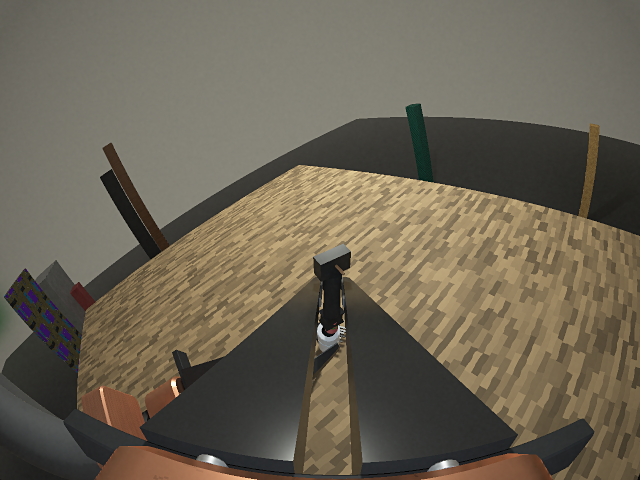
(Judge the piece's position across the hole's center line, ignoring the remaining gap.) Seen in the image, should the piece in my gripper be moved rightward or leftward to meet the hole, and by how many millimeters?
Leftward, 2 mm
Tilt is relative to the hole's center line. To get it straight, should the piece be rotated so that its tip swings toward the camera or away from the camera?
Away from the camera
